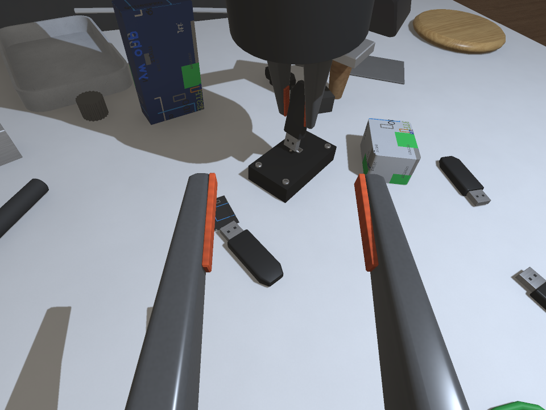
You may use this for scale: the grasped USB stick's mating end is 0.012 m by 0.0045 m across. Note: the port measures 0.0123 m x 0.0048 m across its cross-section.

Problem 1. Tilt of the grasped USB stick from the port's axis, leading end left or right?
Left
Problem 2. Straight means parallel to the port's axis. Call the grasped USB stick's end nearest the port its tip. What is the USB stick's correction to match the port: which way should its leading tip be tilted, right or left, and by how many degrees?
Right, 5 degrees
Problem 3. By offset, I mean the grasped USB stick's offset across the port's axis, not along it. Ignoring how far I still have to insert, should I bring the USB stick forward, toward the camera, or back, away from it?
I should bring it back.
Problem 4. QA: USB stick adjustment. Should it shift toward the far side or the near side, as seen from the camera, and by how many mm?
Far side, 4 mm
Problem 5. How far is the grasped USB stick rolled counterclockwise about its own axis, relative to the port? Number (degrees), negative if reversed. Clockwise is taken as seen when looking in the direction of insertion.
-5
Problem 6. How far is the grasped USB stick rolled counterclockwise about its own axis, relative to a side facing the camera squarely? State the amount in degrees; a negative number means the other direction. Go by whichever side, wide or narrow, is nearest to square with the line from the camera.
-35
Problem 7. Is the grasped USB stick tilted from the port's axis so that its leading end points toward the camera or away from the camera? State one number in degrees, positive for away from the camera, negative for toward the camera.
-8
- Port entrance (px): x=294, y=147
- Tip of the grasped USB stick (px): x=290, y=147
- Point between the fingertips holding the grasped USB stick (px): x=296, y=119
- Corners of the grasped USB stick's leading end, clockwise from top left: x=283, y=144, x=287, y=142, x=298, y=150, x=294, y=151
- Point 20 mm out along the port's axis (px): x=297, y=127
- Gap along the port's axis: 4 mm
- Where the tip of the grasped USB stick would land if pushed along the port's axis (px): x=290, y=150
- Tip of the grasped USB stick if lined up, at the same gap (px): x=295, y=144
